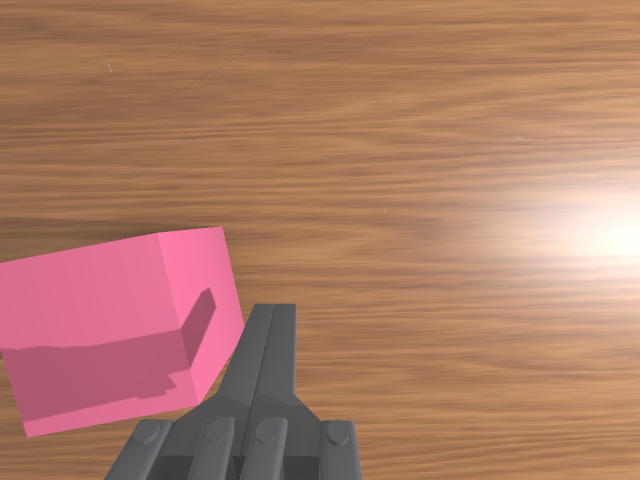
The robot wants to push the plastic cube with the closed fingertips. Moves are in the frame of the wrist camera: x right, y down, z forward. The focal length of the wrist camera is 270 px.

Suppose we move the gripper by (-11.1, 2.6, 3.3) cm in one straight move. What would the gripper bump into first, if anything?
The plastic cube
